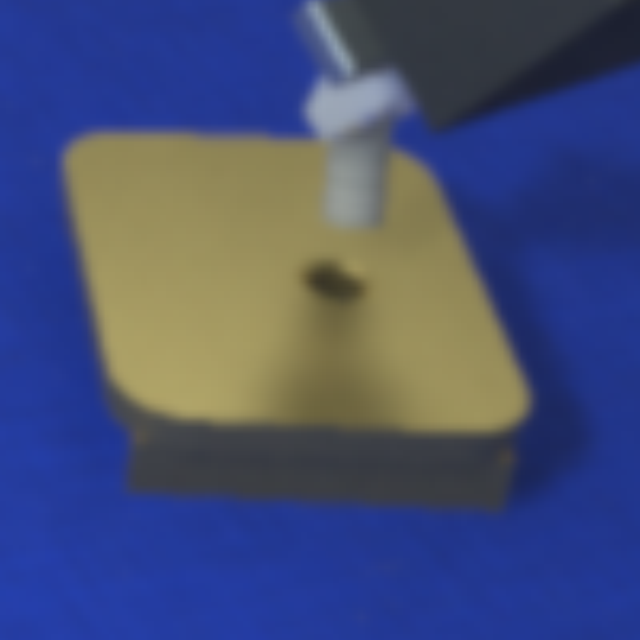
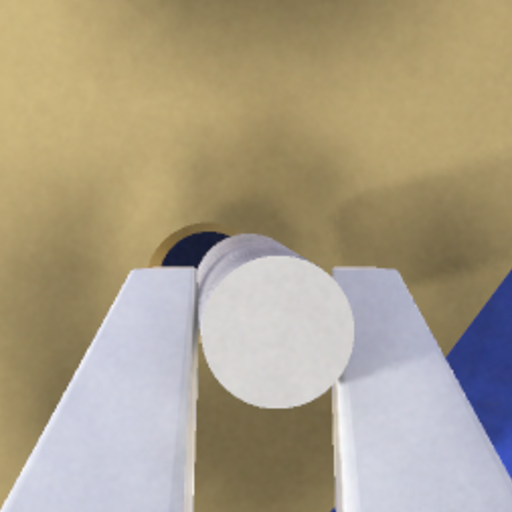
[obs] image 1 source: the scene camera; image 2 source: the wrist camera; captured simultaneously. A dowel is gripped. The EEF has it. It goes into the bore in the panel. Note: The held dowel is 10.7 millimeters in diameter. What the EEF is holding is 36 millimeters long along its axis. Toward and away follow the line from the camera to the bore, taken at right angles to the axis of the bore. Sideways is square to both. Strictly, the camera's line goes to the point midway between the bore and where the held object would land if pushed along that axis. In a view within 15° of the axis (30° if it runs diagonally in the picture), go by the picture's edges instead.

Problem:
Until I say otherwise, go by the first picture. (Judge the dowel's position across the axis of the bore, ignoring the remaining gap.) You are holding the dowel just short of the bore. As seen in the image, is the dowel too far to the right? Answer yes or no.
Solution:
Yes
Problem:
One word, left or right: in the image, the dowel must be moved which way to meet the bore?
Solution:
left
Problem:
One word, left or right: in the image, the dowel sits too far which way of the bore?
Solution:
right
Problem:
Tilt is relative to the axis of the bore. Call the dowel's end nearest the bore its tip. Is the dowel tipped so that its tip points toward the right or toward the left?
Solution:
Its tip points toward the right.
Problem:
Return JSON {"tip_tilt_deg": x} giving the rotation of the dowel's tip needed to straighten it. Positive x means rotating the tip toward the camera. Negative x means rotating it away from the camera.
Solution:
{"tip_tilt_deg": -10}
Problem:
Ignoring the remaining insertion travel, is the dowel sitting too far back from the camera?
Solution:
Yes.
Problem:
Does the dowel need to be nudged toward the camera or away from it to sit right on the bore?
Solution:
Toward it
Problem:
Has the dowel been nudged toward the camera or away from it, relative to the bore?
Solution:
Away from it
